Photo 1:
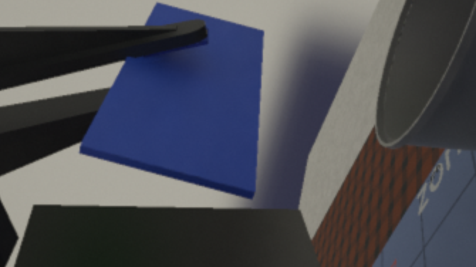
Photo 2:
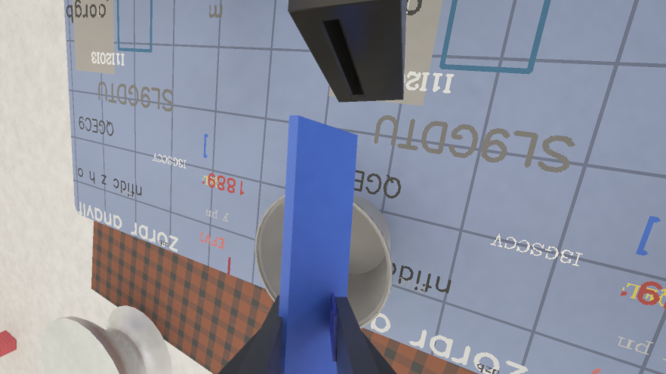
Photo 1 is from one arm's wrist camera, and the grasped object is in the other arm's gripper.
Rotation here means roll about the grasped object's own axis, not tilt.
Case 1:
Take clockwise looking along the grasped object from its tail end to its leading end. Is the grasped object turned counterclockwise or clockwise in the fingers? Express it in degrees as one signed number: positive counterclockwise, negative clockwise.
27
